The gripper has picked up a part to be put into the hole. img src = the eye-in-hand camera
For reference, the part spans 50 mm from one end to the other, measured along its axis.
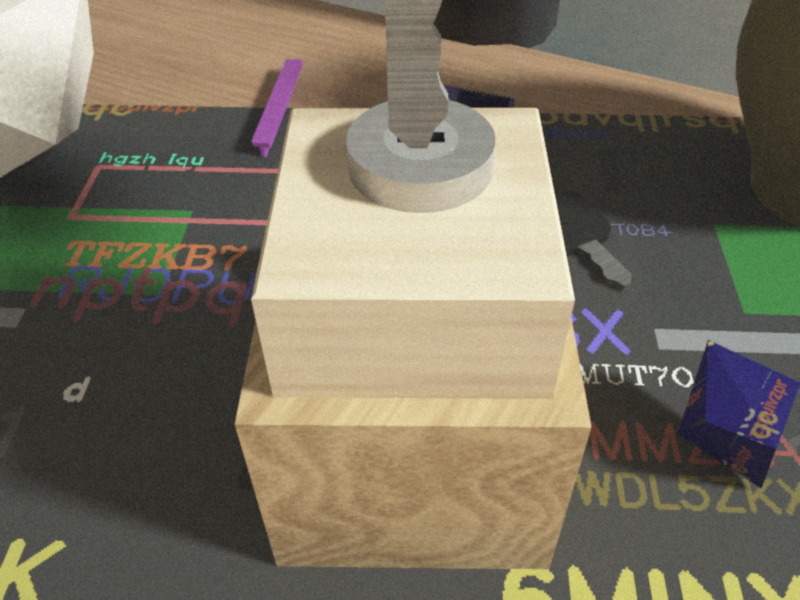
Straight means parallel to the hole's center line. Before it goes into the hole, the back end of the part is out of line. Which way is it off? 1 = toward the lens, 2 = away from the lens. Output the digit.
2

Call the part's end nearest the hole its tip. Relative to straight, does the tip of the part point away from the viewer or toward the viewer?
toward

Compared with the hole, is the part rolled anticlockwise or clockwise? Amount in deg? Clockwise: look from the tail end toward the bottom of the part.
0 degrees

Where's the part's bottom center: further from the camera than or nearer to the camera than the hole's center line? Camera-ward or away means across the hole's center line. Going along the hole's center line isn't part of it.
nearer

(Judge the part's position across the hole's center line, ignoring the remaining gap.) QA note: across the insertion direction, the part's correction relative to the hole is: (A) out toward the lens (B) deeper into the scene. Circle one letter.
B
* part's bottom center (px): (418, 144)
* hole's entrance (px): (420, 137)
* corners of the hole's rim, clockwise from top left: (397, 132), (444, 132), (444, 142), (396, 142)
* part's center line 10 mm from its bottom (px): (418, 77)
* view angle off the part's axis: 63 degrees
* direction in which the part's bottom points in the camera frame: [0.02, 0.78, 0.63]
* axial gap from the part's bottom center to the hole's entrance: 20.4 mm
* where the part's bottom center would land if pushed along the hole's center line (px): (417, 248)
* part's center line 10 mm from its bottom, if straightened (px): (418, 82)
